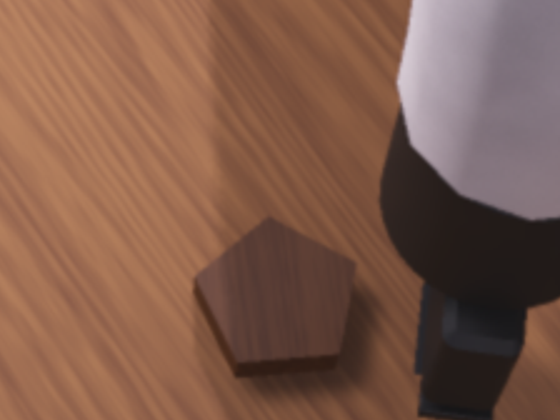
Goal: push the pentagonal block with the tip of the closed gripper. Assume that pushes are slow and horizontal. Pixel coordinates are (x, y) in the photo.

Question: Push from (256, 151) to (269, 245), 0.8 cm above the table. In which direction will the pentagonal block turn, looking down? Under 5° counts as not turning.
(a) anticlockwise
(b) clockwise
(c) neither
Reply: c
